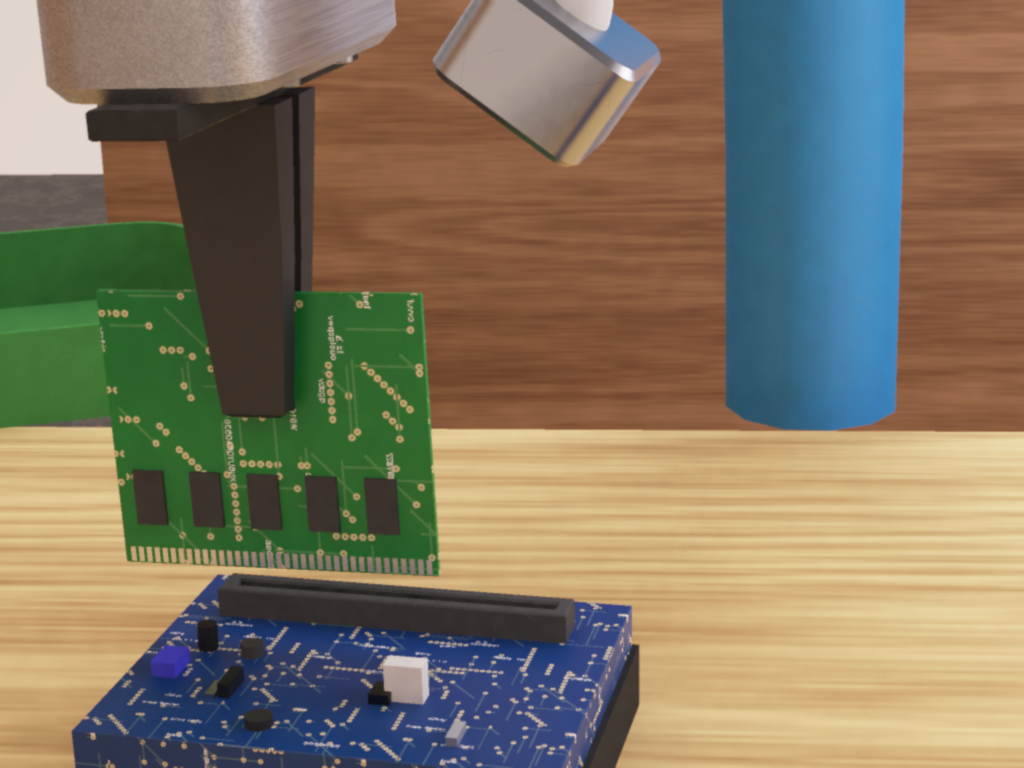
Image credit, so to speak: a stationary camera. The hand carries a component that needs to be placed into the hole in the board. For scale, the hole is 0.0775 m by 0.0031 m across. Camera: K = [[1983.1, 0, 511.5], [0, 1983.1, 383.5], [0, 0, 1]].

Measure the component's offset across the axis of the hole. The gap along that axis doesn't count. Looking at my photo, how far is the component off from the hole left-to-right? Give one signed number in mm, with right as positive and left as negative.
-26 mm
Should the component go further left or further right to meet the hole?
right
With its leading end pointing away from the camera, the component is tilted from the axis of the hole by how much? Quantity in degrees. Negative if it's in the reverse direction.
-1
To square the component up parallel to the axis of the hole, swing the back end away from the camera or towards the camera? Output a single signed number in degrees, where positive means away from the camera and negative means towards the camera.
-1
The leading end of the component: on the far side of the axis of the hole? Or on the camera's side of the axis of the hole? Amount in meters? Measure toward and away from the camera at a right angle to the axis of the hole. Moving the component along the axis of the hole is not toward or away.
0.003 m to the camera's side
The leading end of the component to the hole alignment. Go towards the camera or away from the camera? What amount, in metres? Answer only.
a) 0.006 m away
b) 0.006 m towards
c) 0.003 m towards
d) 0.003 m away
d
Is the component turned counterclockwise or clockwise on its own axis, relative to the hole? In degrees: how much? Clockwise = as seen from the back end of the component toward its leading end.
0°
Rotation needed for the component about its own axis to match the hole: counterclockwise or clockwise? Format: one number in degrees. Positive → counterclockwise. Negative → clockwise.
0
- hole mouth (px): (394, 593)
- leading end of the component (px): (281, 567)
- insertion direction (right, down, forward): [0.02, 0.95, 0.31]
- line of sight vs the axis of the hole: 66°
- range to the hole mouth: 46.8 cm
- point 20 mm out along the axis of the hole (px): (390, 513)
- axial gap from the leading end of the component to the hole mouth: 0.010 m
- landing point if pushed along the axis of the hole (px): (283, 605)
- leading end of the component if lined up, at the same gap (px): (392, 555)
